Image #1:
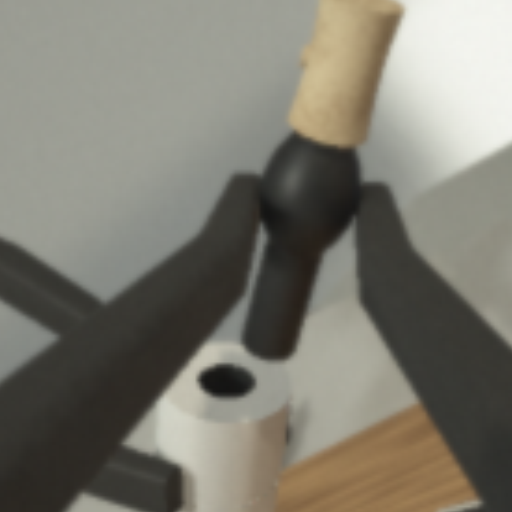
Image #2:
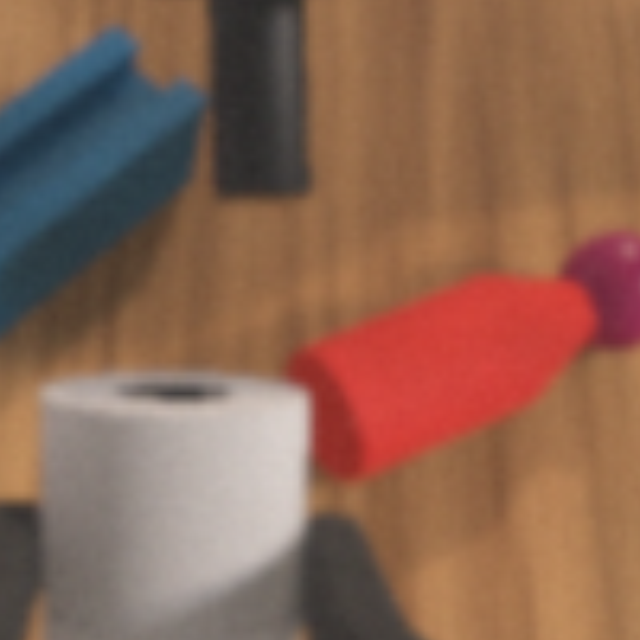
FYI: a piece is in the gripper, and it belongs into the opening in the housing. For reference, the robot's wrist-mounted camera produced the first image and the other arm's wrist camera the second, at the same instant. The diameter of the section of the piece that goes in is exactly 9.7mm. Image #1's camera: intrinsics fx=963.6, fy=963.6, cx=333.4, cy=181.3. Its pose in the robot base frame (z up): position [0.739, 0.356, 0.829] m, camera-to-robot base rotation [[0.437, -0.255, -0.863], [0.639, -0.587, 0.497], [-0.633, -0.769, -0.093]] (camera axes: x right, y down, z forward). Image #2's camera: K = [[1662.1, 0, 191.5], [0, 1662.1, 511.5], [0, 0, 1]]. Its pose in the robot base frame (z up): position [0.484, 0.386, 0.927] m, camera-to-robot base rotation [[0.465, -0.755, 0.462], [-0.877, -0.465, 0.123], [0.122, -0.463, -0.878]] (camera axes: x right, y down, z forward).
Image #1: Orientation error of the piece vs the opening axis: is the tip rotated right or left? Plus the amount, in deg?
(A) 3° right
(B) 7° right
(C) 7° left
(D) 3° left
C

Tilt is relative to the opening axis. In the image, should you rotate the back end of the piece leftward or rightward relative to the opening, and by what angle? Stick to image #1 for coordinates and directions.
Leftward, 7°

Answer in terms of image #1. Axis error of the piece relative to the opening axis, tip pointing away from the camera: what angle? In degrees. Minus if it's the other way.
0

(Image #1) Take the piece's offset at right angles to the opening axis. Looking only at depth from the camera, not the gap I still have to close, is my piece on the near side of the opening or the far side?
It's on the near side.
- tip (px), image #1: (267, 345)
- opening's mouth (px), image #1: (226, 380)
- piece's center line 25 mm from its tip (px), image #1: (303, 217)
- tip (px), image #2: (263, 198)
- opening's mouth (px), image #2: (174, 392)
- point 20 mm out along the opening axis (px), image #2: (177, 174)
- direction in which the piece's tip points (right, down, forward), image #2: [0.04, 0.99, 0.12]
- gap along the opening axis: 17.5 mm
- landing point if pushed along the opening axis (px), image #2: (258, 376)
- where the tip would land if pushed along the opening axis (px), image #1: (257, 427)
